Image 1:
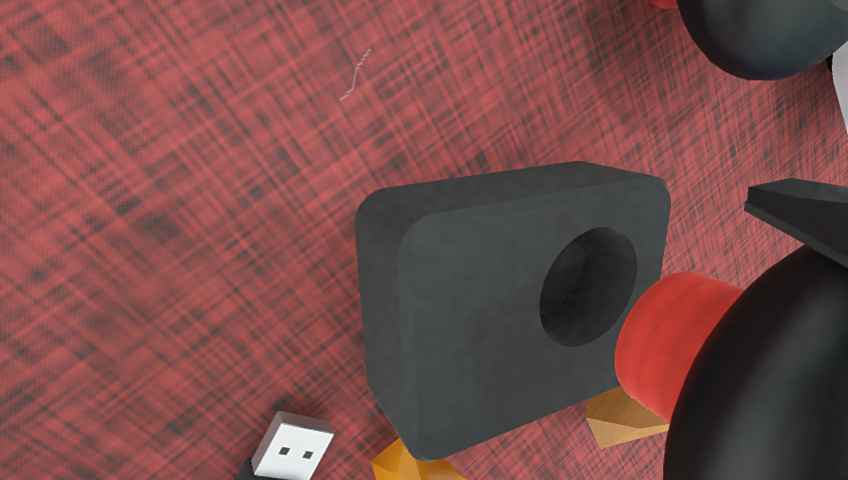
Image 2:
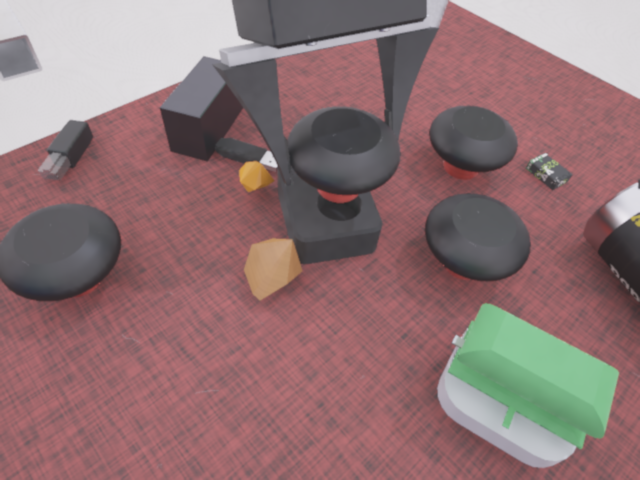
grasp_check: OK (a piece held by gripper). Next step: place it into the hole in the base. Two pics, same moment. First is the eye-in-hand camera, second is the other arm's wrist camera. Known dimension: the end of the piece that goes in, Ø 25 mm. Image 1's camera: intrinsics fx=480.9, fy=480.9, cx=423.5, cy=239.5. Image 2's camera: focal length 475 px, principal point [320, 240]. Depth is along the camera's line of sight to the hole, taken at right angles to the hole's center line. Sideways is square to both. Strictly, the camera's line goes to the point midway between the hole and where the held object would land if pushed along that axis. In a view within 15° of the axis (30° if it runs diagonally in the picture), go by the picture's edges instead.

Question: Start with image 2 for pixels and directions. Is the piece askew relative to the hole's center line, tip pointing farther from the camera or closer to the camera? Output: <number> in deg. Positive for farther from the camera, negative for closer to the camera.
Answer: 0
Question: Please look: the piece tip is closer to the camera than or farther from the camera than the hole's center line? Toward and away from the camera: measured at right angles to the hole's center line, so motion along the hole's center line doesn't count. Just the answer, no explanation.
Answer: Closer
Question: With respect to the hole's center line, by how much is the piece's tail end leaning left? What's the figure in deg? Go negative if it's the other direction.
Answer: 0
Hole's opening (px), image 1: [590, 288]
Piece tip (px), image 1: [663, 334]
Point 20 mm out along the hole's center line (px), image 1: [678, 333]
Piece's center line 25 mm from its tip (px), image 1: [826, 419]
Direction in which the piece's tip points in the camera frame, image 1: [-0.45, -0.29, 0.85]
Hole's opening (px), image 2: [339, 203]
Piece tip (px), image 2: [338, 186]
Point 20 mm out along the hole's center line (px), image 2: [343, 178]
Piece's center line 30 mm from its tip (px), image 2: [344, 143]
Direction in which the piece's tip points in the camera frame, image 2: [-0.06, 0.60, 0.80]
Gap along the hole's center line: 16.3 mm
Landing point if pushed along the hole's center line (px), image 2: [335, 205]
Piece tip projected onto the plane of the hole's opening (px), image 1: [595, 298]
